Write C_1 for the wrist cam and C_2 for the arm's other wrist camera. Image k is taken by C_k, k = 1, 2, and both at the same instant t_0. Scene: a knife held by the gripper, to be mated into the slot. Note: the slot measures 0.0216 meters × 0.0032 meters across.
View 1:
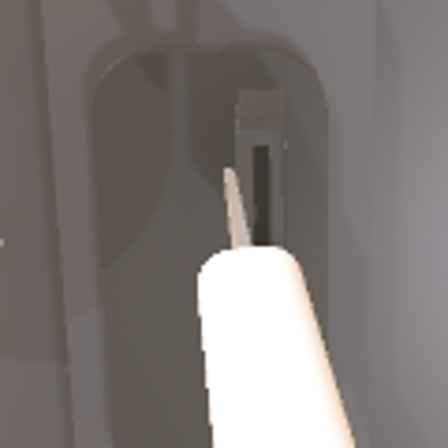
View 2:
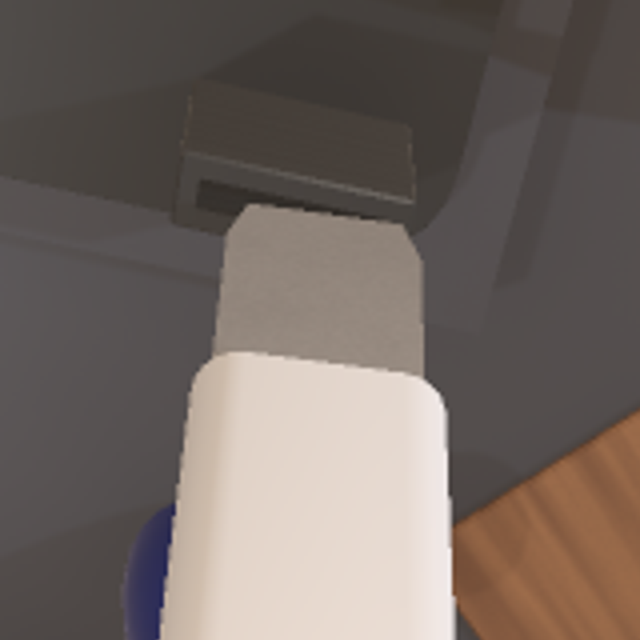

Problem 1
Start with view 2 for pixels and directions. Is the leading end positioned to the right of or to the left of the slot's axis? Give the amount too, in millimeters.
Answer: right, 3.5 mm
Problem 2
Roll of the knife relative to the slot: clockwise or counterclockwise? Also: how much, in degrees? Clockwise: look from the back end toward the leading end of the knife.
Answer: counterclockwise, 4°
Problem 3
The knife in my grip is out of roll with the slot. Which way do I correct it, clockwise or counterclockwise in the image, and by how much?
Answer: Clockwise, by 4°.
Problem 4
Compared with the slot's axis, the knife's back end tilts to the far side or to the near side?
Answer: far side
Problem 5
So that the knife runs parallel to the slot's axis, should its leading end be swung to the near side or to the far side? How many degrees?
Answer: far side, 6°
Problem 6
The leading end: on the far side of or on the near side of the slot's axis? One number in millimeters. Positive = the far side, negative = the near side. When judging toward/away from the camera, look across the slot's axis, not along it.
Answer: -3.6
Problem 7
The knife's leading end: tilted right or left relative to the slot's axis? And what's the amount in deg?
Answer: right, 1°
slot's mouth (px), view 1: (260, 207)
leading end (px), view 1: (232, 217)
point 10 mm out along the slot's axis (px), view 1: (259, 230)
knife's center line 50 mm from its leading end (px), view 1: (261, 366)
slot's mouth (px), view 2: (292, 214)
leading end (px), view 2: (325, 217)
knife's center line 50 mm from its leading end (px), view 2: (313, 482)
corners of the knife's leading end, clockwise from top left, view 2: (248, 203), (401, 224), (400, 232), (248, 211)
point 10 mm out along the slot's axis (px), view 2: (291, 247)
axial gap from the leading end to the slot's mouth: 11.3 mm
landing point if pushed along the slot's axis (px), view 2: (325, 181)
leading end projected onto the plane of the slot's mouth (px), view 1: (235, 192)
